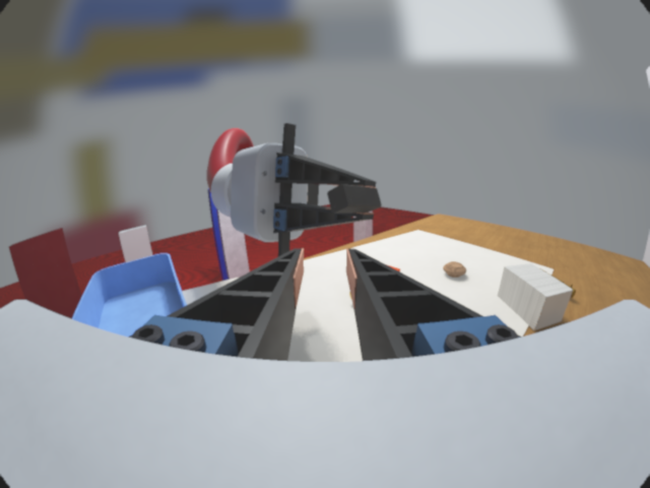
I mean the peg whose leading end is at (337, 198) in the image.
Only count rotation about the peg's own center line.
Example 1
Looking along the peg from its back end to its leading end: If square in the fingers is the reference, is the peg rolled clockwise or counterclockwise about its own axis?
clockwise
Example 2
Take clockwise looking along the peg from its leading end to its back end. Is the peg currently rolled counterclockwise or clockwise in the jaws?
counterclockwise
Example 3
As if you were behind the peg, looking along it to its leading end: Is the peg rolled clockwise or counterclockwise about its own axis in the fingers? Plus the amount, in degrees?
clockwise, 24 degrees
